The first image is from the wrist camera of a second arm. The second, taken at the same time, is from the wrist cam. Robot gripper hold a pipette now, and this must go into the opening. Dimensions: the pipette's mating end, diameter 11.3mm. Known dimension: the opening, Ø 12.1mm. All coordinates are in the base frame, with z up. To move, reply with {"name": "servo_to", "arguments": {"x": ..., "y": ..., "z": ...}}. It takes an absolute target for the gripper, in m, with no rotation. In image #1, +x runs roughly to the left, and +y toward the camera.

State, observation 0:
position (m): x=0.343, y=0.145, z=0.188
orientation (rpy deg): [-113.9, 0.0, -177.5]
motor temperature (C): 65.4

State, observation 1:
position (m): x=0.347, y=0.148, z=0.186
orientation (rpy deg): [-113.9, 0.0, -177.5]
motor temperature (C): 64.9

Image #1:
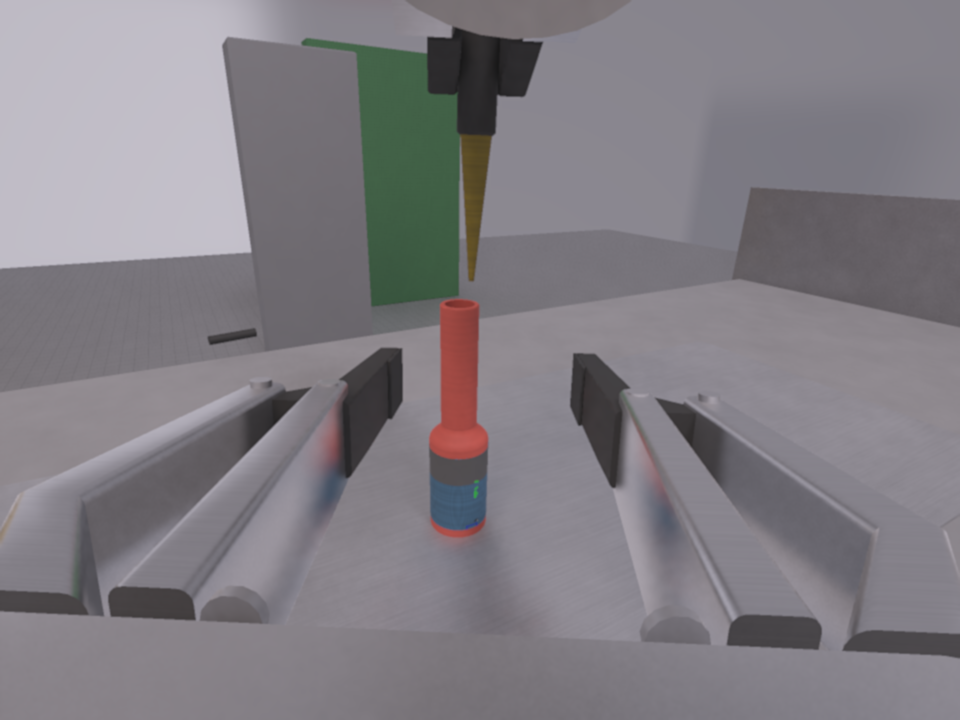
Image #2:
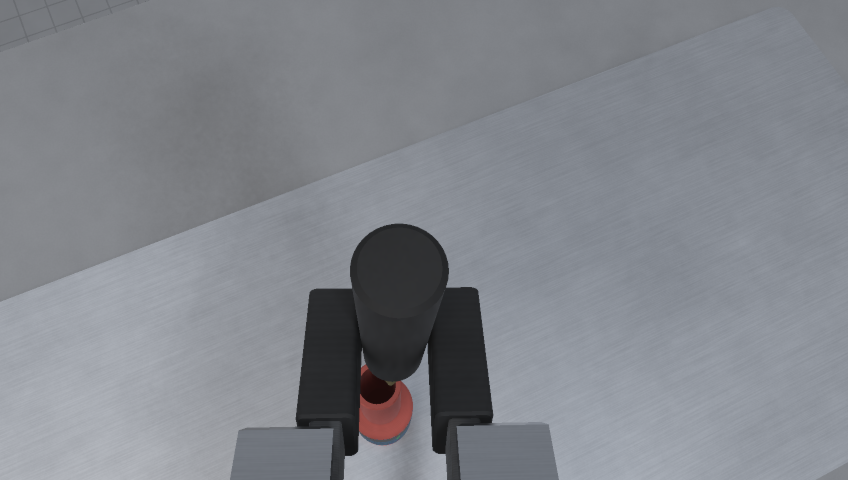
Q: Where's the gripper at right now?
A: x=0.347, y=0.148, z=0.186
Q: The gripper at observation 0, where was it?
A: x=0.343, y=0.145, z=0.188
